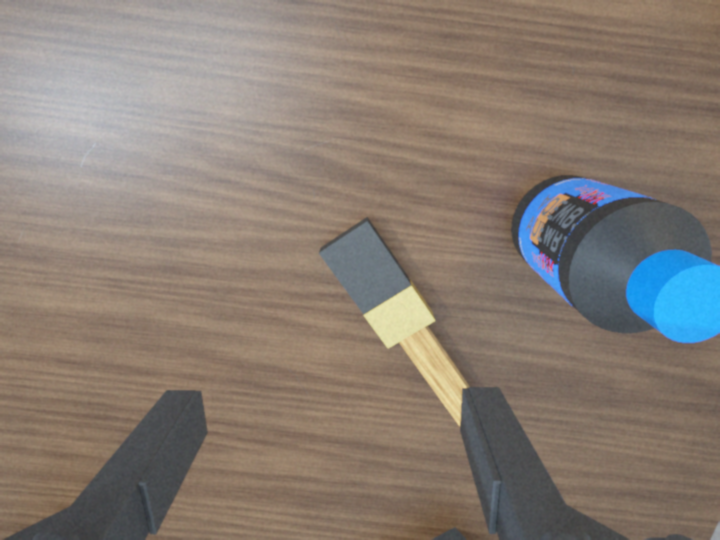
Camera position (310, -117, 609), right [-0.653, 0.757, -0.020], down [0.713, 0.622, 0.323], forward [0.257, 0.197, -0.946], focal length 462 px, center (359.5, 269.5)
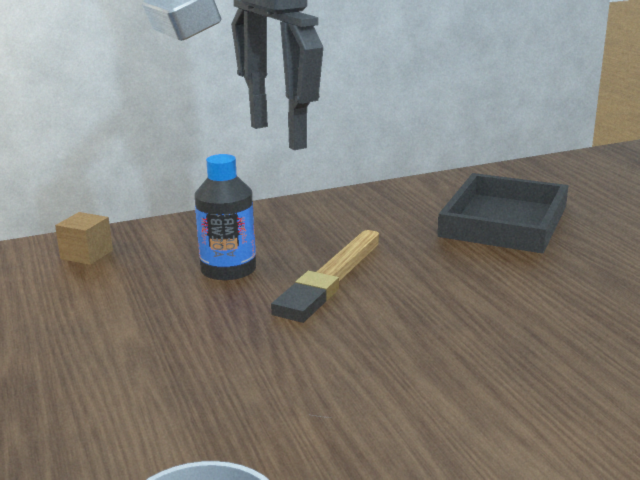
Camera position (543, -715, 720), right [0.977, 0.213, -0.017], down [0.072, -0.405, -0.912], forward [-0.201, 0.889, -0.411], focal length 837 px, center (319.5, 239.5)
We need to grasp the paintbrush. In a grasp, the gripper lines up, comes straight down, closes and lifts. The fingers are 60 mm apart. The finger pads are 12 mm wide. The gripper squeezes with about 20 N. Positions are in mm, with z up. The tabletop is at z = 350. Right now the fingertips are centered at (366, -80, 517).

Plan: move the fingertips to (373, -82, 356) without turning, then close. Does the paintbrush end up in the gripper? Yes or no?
No

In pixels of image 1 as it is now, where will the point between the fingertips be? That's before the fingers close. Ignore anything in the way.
(343, 243)
